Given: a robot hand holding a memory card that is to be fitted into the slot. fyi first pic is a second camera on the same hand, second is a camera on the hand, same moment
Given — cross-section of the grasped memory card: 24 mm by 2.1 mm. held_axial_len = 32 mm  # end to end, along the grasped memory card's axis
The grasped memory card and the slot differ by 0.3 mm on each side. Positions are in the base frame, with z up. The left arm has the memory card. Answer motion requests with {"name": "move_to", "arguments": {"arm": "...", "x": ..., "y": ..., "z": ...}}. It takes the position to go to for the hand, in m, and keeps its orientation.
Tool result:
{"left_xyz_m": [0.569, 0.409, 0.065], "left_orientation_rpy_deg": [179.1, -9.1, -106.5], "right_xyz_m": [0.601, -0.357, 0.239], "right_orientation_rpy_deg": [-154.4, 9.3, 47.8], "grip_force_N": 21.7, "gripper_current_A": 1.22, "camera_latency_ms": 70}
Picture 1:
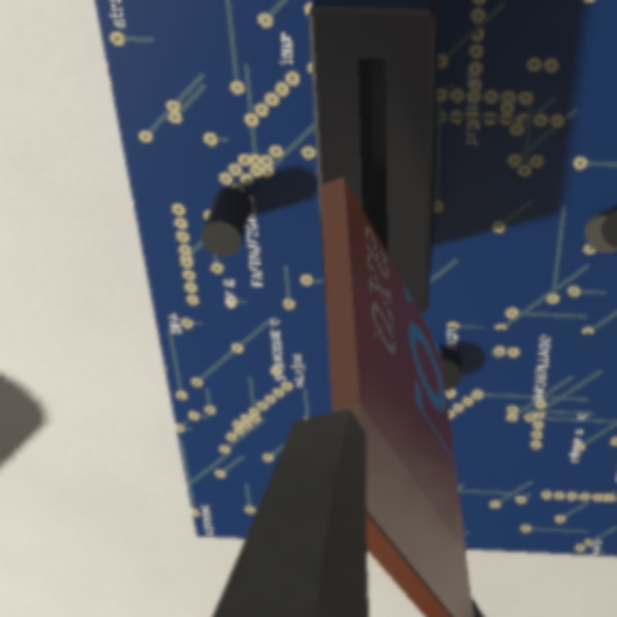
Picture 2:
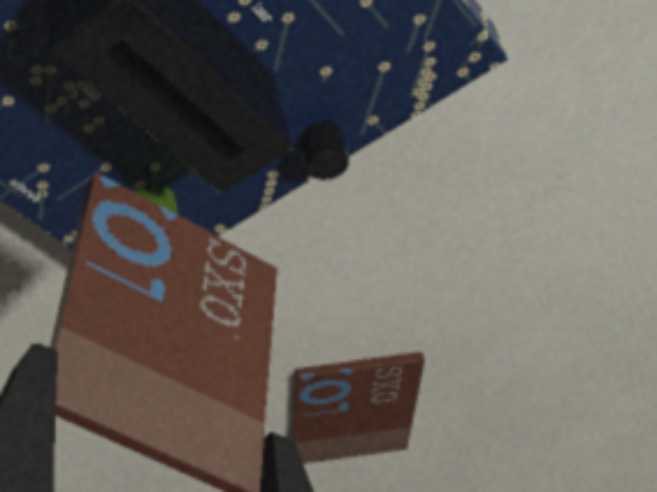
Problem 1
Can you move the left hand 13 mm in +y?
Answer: {"name": "move_to", "arguments": {"arm": "left", "x": 0.569, "y": 0.422, "z": 0.065}}
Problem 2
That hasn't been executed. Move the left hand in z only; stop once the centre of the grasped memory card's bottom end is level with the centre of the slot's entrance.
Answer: {"name": "move_to", "arguments": {"arm": "left", "x": 0.569, "y": 0.409, "z": 0.047}}
